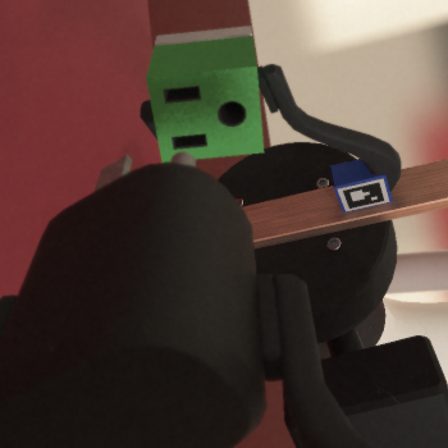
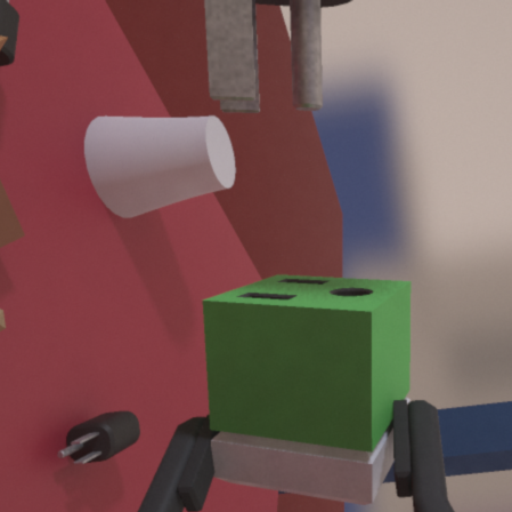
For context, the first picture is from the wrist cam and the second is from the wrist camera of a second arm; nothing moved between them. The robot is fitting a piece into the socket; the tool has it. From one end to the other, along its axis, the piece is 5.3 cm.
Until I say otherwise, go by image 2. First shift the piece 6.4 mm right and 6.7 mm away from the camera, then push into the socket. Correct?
Not yet. That move goes the wrong way. Roll the piece 27° clockwise, as seen from its rear end. Shift the piece 6.4 mm right and 6.7 mm towards the camera. Then push it straight in.
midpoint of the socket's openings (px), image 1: [207, 116]
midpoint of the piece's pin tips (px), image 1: [158, 175]
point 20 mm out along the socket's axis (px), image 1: [205, 161]
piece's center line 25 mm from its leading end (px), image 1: [144, 263]
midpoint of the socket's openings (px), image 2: [316, 289]
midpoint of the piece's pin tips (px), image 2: [270, 107]
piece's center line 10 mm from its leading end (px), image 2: [268, 41]
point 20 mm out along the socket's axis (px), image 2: [313, 160]
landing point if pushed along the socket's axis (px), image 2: [276, 283]
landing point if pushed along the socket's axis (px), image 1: [169, 107]
